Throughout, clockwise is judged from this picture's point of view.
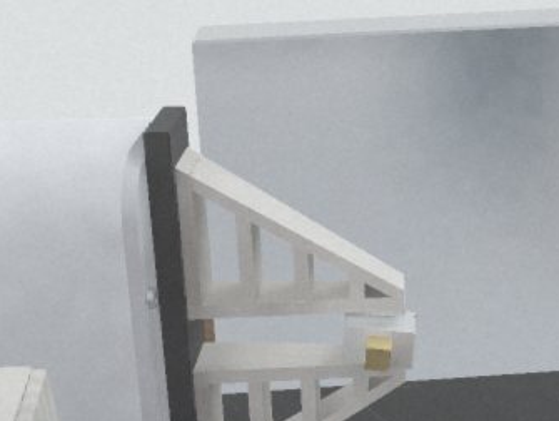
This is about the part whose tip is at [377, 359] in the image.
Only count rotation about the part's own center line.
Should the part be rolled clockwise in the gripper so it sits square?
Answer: no
